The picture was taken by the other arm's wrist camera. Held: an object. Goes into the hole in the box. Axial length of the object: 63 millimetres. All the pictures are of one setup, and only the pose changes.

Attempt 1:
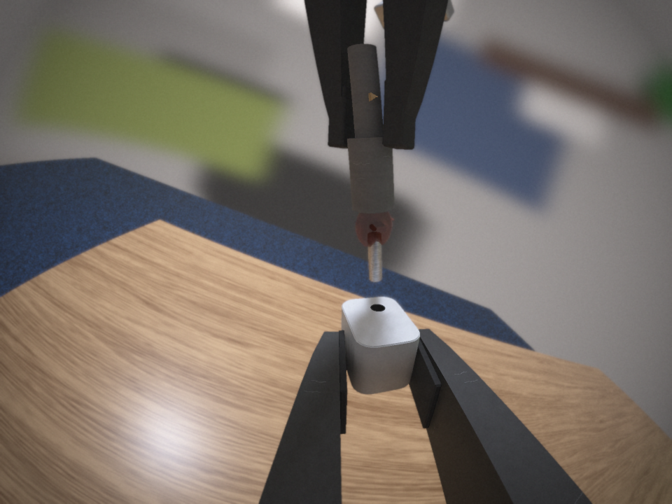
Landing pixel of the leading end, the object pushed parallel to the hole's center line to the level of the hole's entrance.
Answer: [374, 294]
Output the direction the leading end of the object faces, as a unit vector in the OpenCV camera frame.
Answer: [0.08, 0.91, 0.41]

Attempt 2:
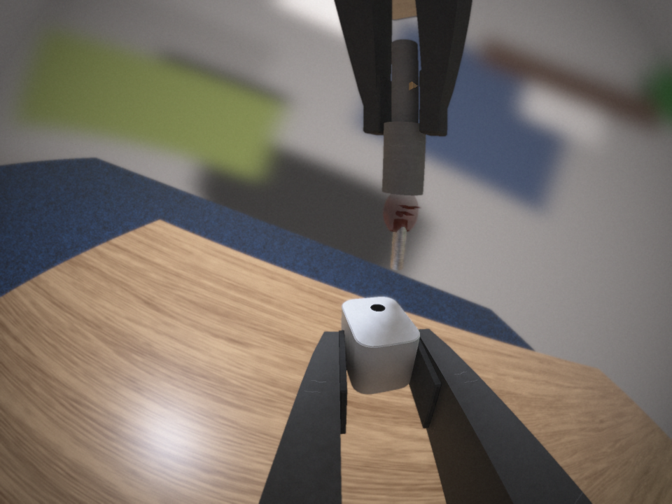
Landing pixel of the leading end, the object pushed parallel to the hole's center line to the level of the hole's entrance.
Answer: [393, 295]
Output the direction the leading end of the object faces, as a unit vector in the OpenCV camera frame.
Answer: [-0.01, 0.95, 0.32]

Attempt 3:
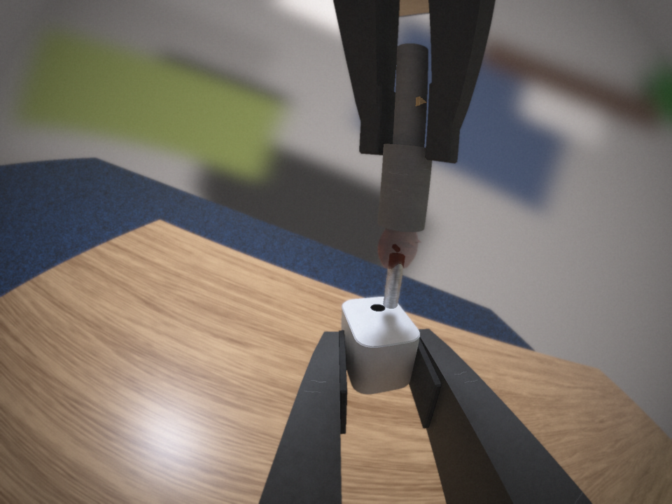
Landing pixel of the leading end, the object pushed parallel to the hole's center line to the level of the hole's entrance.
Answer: [389, 313]
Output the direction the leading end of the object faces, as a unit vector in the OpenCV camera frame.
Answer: [-0.05, 0.94, 0.35]

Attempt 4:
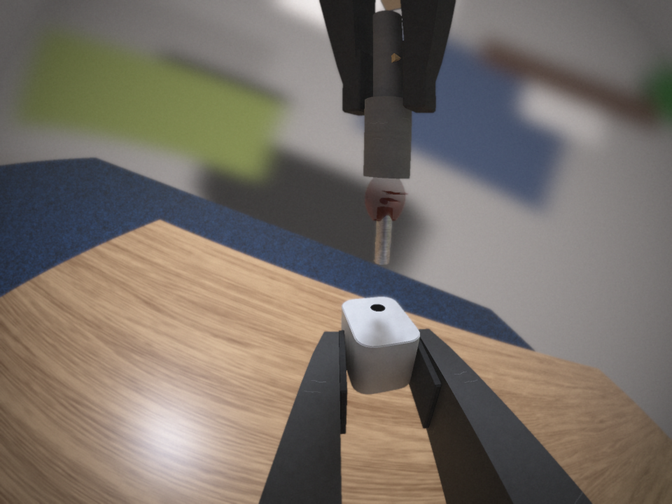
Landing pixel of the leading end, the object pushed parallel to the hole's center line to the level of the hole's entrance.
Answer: [377, 307]
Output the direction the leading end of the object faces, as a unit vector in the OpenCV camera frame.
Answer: [-0.01, 0.95, 0.32]

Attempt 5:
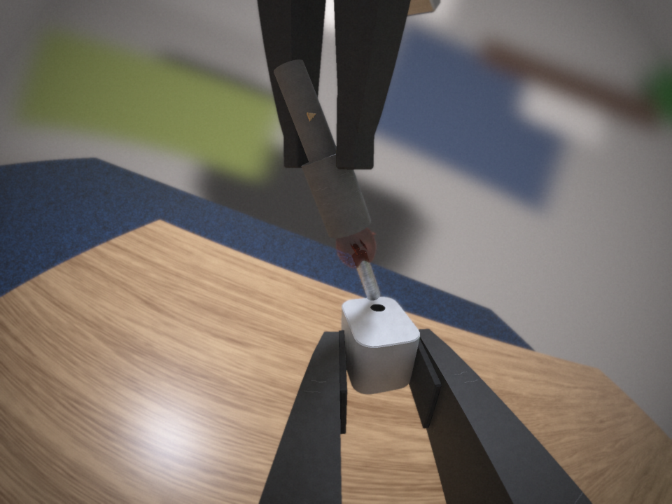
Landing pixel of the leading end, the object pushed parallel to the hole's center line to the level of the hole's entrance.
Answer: [373, 302]
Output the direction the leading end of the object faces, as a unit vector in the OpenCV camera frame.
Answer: [0.34, 0.86, 0.38]

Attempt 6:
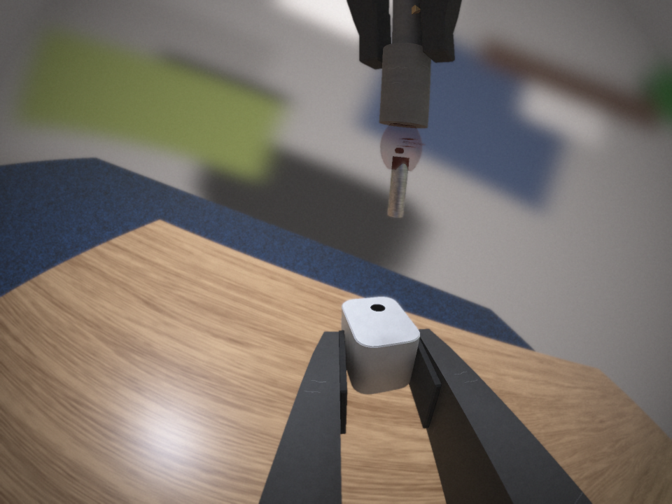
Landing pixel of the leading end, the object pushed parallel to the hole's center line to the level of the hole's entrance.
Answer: [386, 310]
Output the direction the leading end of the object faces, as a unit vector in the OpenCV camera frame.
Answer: [-0.05, 0.93, 0.36]

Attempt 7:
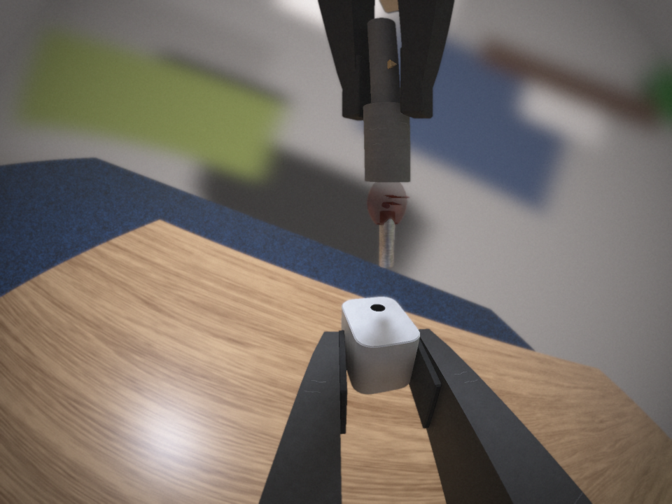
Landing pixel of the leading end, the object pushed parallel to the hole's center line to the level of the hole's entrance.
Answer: [382, 306]
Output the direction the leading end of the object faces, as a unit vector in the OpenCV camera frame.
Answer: [0.03, 0.95, 0.30]
